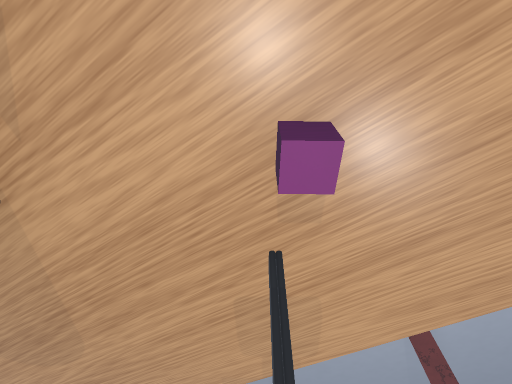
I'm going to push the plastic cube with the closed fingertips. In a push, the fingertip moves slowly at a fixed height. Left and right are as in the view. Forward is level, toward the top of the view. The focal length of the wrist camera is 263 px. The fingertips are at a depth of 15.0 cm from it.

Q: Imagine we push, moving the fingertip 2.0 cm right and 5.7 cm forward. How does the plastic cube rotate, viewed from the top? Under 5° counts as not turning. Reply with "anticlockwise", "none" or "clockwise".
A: anticlockwise
